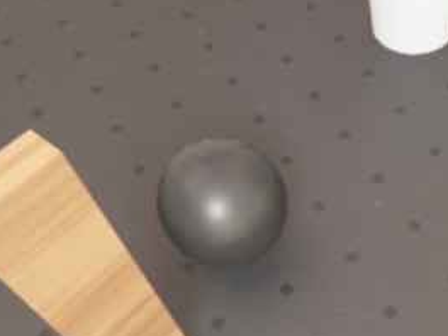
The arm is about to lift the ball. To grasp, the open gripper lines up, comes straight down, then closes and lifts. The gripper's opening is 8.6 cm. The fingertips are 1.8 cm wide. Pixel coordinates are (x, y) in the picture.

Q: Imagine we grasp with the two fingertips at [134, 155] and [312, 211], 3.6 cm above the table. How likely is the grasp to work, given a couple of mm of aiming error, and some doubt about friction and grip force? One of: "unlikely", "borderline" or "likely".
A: borderline
